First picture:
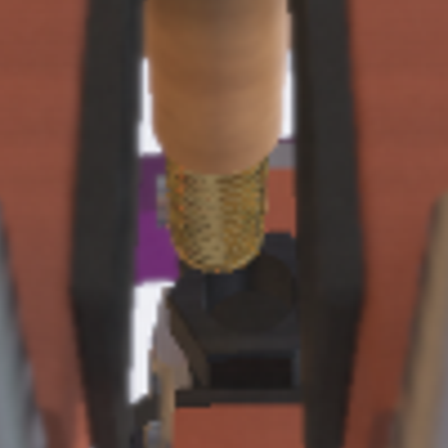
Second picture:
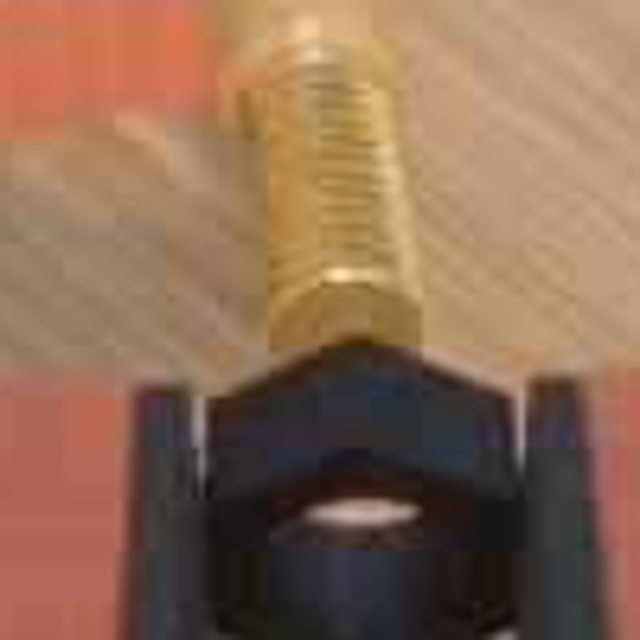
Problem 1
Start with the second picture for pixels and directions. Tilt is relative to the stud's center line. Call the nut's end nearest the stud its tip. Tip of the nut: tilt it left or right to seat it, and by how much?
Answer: Left by 4.8°
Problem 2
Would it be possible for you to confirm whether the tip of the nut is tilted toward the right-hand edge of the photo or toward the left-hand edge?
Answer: It is tilted toward the right-hand edge.
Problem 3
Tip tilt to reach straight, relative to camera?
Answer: 2.7° toward the camera.
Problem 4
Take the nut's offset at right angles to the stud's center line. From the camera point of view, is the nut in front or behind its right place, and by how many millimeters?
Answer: In front, 2.1 mm
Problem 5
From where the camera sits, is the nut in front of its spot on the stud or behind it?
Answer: in front
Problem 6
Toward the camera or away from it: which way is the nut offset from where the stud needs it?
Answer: Toward
